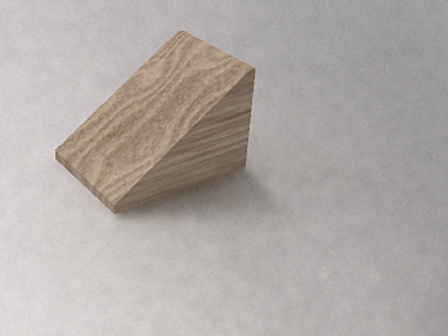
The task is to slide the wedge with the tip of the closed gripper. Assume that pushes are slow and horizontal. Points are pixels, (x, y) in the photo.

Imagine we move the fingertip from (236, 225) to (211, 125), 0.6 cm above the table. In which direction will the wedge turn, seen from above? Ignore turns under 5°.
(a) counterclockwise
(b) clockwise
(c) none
a
